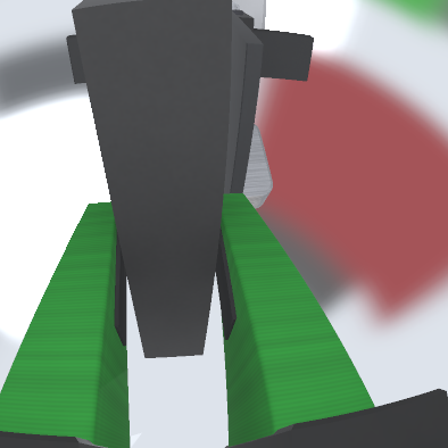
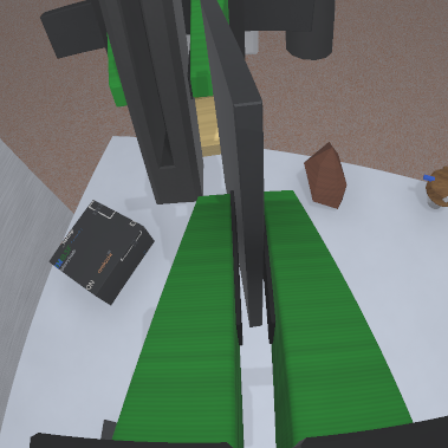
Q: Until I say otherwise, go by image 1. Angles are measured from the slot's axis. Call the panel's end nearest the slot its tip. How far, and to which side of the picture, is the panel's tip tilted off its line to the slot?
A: 5.5° to the left

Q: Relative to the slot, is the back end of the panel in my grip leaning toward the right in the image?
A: Yes

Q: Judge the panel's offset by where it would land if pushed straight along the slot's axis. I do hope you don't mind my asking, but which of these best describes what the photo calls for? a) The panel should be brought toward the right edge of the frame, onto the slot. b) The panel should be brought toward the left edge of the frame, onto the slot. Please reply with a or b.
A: b

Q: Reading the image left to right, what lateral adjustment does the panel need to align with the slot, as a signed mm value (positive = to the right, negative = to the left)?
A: -17.7 mm

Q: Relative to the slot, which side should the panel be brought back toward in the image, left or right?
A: Left

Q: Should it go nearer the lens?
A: No

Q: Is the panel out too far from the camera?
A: No
